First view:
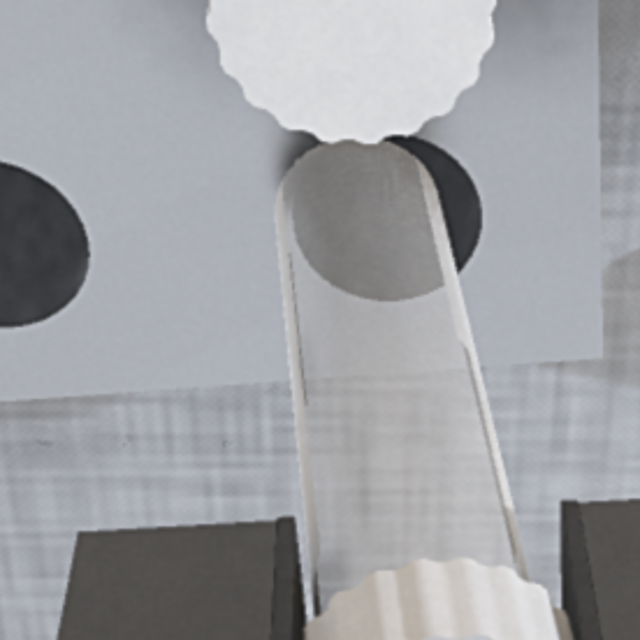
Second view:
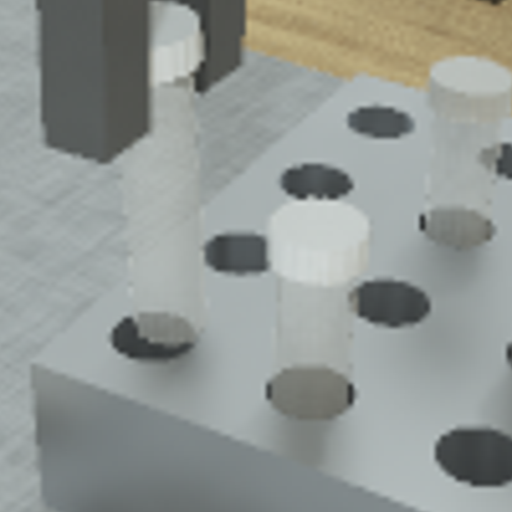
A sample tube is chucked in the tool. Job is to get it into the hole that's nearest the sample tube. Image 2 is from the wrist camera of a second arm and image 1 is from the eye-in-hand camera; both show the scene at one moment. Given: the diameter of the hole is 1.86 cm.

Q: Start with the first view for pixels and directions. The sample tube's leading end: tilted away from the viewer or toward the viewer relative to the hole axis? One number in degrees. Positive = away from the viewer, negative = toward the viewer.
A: 0

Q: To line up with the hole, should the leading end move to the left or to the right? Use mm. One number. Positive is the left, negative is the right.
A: -3.0

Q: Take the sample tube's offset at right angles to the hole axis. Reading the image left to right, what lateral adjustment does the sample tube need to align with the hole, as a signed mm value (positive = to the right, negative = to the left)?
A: +3.0 mm

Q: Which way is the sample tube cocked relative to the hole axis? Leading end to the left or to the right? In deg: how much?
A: 4° left

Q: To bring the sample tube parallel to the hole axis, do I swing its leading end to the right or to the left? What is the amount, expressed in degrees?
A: 4° right

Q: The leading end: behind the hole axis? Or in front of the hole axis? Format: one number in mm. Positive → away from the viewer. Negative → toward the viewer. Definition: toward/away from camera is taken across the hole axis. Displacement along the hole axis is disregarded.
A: -2.6

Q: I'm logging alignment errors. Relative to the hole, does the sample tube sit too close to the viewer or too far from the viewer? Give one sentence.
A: It sits too close to the viewer.
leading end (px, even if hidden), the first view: x=356, y=206
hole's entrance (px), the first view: x=388, y=219
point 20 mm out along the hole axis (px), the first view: x=392, y=327
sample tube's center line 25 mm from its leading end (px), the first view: x=380, y=346
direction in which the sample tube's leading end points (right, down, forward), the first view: [-0.17, -0.62, 0.77]
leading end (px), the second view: x=171, y=325
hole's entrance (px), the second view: x=153, y=336
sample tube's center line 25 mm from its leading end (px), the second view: x=164, y=231
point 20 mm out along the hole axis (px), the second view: x=151, y=259
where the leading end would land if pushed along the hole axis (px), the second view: x=171, y=333
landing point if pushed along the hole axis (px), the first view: x=356, y=195

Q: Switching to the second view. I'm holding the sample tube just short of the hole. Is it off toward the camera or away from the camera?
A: It's off away from the camera.

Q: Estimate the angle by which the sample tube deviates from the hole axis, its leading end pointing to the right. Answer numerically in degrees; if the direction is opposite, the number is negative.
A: 2

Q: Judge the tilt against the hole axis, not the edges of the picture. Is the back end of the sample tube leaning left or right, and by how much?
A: Left, 2°
